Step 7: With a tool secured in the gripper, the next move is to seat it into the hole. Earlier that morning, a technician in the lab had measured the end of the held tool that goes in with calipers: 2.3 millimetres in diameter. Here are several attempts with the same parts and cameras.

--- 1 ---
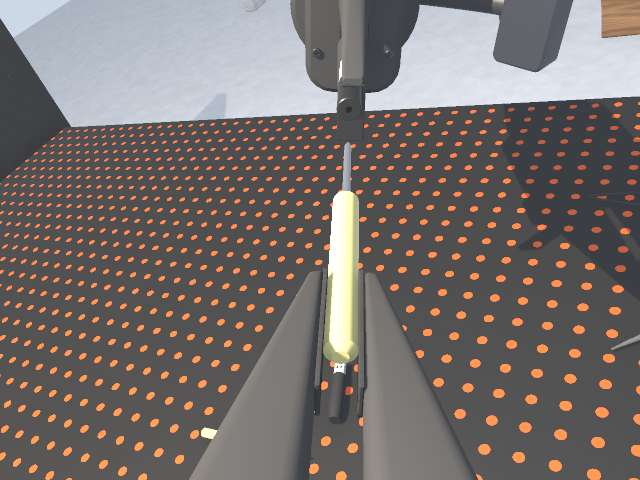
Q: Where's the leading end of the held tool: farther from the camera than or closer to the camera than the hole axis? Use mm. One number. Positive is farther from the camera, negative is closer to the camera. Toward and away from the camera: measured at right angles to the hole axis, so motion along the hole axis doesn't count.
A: 0.0
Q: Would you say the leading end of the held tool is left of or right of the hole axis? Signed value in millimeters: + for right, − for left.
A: 0.0
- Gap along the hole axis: 26.9 mm

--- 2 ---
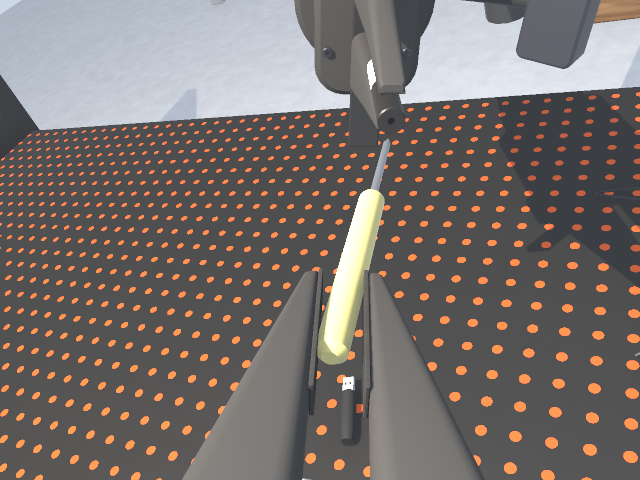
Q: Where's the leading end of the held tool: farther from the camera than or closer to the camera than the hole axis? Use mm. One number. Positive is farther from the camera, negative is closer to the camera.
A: 5.7
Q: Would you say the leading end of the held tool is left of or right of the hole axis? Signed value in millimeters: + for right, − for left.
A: -2.2
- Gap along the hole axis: 0.2 mm

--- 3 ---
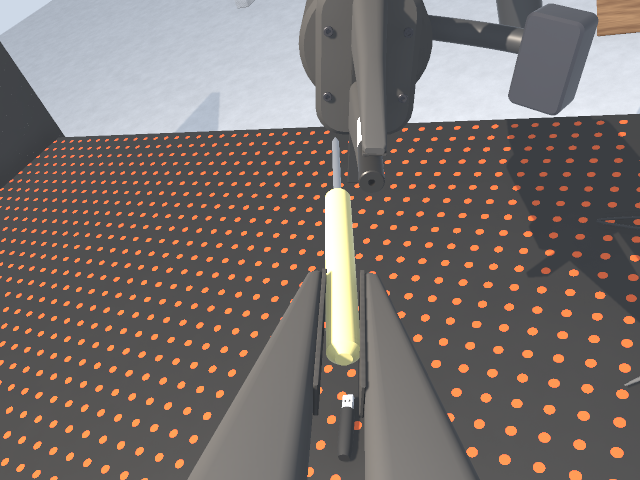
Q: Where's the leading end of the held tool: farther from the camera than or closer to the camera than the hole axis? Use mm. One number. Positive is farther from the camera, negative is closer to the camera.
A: -19.4
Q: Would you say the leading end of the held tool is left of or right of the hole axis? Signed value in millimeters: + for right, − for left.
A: -12.1
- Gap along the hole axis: 3.5 mm

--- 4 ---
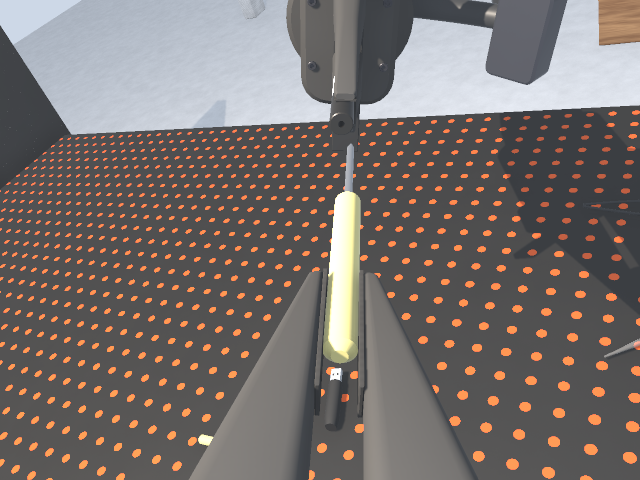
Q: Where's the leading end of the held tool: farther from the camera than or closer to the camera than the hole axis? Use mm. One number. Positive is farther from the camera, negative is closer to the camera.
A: -5.9
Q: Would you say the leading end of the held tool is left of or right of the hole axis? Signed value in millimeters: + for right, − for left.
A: 3.6
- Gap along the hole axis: 28.9 mm

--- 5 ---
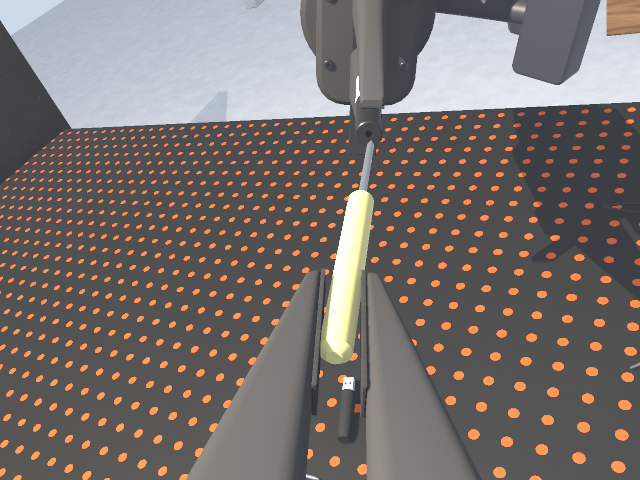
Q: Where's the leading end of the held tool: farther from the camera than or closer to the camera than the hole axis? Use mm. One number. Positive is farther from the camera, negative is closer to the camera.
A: -2.2
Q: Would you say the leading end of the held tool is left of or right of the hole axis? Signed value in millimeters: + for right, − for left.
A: 0.8
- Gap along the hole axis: 9.6 mm

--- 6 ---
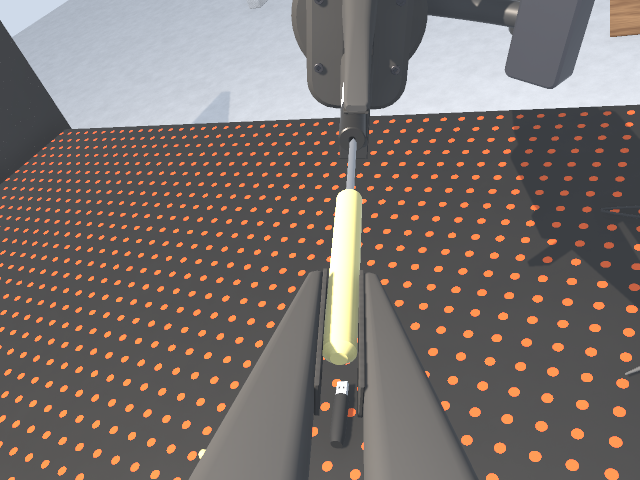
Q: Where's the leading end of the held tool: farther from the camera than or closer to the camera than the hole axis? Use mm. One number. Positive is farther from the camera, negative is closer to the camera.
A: -3.1
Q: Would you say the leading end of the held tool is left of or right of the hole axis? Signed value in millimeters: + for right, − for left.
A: 0.5
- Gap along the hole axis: 5.6 mm

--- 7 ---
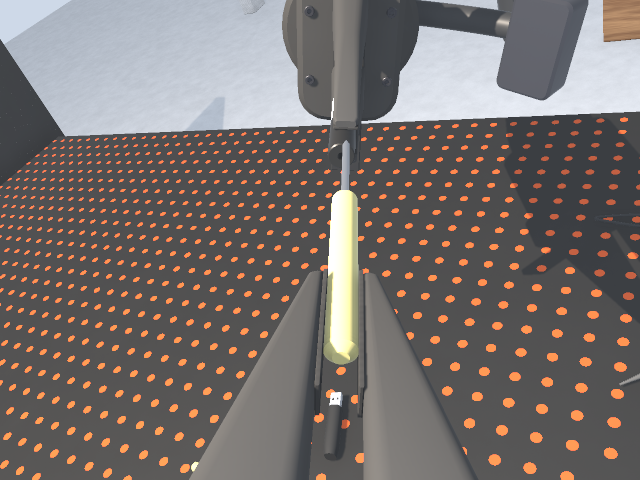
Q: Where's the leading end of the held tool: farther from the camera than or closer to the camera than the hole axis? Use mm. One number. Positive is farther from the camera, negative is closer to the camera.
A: -6.0
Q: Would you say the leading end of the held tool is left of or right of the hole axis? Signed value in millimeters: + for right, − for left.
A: 1.4
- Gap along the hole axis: 0.2 mm
